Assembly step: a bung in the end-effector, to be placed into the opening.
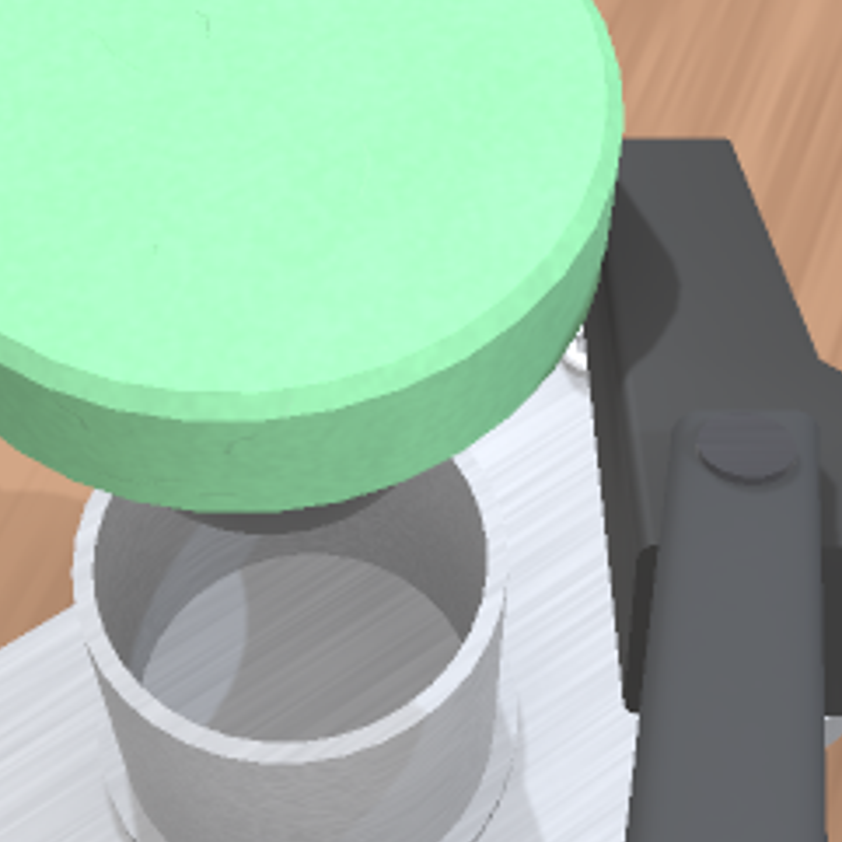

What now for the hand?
It's lined up and straight, so push it straight in.
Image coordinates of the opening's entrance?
[290, 555]
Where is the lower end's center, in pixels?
[273, 382]
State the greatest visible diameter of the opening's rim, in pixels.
395 px
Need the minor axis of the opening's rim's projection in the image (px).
351 px
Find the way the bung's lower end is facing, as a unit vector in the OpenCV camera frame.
[-0.01, 0.57, 0.82]
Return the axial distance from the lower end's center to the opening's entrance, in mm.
24.8 mm
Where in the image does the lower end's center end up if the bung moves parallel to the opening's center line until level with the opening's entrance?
[291, 555]
